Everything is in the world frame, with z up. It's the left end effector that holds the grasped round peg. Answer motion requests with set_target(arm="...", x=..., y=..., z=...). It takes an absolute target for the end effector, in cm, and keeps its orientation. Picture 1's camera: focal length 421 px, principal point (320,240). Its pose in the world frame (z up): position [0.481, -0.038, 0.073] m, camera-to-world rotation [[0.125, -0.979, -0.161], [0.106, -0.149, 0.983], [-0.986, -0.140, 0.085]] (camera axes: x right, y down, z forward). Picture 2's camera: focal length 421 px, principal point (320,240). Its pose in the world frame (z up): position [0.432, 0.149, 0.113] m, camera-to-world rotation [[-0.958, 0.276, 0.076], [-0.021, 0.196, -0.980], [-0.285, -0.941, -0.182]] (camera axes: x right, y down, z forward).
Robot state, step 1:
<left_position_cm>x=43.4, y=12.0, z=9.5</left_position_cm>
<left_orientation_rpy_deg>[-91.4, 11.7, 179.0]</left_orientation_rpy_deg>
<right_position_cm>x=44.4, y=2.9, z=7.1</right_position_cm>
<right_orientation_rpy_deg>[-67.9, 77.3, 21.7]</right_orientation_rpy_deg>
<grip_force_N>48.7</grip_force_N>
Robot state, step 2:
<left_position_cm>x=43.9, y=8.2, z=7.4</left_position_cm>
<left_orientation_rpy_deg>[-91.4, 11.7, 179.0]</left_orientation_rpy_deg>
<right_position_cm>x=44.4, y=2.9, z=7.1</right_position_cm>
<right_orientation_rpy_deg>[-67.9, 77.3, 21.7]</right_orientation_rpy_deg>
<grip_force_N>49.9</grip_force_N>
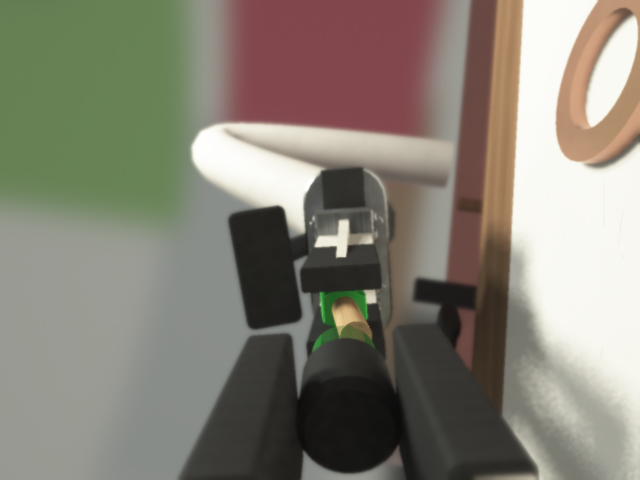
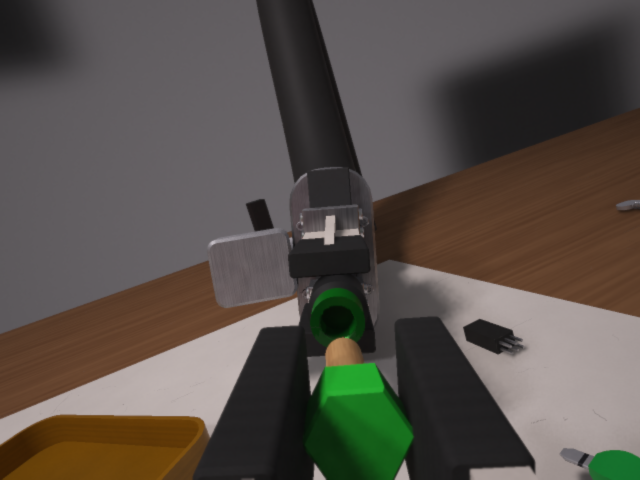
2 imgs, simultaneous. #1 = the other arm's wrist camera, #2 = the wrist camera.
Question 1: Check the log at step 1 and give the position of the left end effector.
x=43.4, y=12.0, z=9.5
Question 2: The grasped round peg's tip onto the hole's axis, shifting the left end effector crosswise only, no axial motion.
set_target(arm="left", x=43.9, y=8.2, z=7.8)
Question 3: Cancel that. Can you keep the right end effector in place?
set_target(arm="right", x=44.4, y=2.9, z=7.1)
